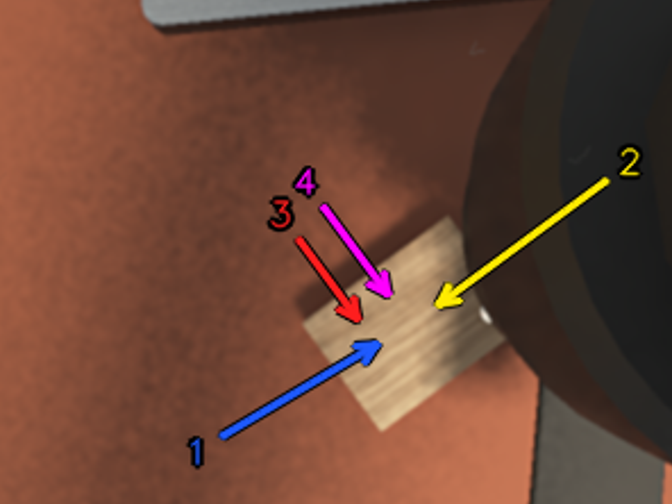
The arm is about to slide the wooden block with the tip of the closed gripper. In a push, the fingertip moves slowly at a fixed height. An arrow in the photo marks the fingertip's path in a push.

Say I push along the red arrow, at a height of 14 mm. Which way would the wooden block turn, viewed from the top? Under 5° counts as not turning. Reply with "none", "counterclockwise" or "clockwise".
counterclockwise
